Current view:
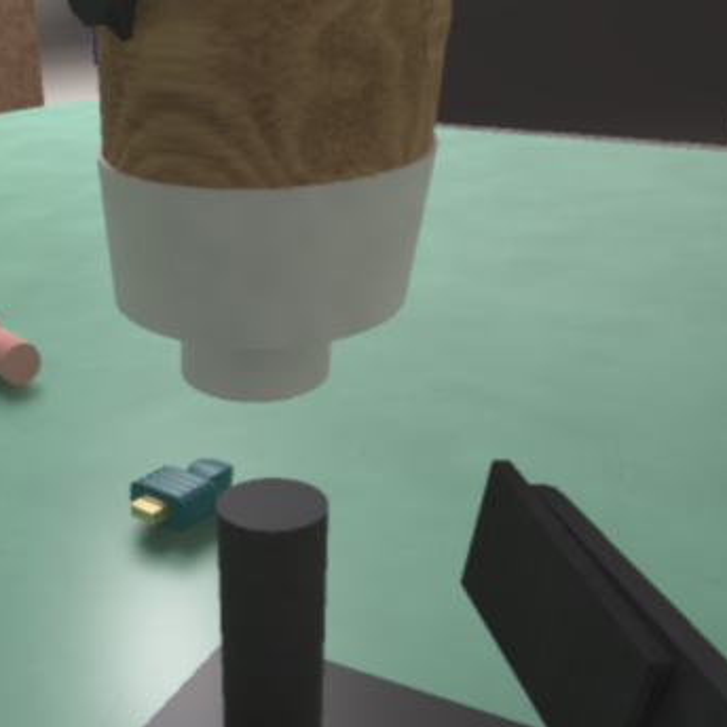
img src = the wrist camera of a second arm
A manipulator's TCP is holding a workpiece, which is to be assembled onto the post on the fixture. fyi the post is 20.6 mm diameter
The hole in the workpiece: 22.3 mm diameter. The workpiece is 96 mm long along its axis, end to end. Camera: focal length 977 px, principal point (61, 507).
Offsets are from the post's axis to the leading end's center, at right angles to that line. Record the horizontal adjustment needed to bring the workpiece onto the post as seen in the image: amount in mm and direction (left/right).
3.0 mm right
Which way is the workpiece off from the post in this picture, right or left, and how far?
Left, 3.0 mm
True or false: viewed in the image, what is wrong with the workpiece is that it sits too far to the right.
False
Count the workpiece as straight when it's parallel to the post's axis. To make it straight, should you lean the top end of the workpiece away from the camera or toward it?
away
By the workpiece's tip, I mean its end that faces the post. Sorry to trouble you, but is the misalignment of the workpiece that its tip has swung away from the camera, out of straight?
Yes
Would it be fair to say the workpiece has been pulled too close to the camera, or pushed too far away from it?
pulled
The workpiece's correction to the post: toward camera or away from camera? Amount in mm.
Away from camera, 3.9 mm.
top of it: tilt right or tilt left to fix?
left
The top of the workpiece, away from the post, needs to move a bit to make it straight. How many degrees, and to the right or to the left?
2.5° to the left
